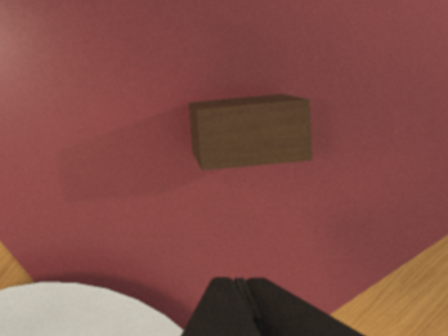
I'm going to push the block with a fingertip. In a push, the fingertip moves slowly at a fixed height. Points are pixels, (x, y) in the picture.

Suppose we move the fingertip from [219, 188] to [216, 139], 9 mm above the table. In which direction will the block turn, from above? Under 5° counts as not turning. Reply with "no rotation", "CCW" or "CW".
CW
